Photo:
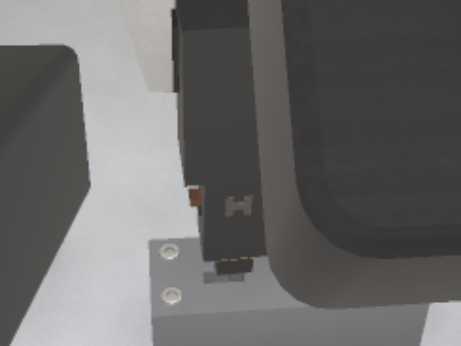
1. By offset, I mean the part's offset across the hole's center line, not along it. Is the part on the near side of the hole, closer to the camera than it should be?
No

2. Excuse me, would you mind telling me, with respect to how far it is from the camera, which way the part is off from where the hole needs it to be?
Too far from the camera

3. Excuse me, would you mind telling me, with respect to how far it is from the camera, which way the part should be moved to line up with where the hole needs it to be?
Nearer the camera

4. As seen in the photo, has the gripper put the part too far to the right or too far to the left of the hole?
It has put it too far to the right.

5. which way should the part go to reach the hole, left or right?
left

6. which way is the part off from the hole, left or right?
right
